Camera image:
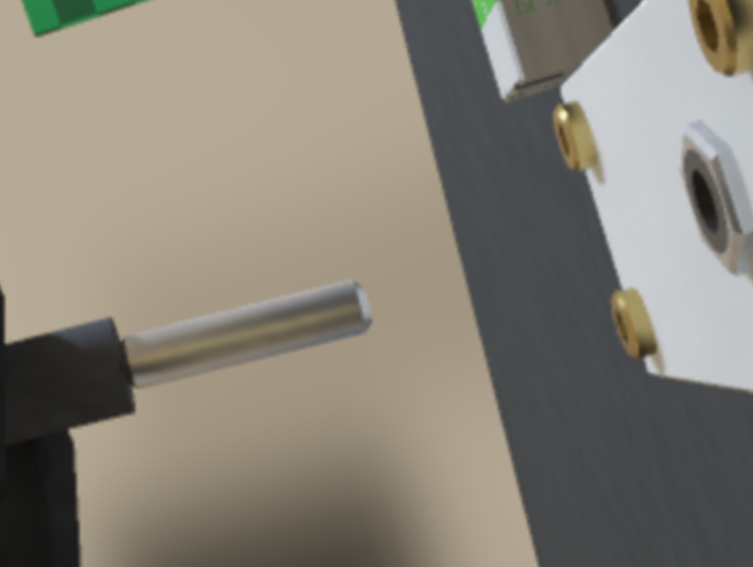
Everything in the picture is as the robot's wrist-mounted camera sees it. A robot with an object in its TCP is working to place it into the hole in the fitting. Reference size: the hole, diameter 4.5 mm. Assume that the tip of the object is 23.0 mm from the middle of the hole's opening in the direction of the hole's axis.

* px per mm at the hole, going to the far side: 3.9

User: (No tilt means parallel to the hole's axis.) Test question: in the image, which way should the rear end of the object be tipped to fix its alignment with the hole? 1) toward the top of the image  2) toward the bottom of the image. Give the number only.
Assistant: 2

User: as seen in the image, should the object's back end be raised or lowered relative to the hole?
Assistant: it should be lowered.
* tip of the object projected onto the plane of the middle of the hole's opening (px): (697, 211)
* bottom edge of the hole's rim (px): (715, 233)

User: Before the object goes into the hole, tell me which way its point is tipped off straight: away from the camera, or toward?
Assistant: Away

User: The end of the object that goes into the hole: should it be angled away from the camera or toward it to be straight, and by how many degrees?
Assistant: Toward the camera, 4°
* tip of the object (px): (366, 304)
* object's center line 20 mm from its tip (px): (97, 371)

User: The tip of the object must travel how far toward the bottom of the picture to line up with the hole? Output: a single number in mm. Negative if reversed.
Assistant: -0.5

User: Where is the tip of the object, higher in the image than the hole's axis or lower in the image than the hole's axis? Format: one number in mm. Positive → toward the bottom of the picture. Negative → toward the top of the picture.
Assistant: 0.5
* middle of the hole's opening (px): (705, 201)
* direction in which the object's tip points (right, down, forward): [0.96, -0.25, -0.12]
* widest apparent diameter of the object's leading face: 39 px
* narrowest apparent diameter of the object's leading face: 4 px
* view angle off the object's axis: 85 degrees

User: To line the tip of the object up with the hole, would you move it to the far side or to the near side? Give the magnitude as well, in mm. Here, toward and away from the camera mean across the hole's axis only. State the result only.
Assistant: near side, 2.7 mm

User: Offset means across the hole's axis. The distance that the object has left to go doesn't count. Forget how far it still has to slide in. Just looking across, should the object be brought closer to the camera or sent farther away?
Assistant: closer
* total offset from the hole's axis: 2.8 mm
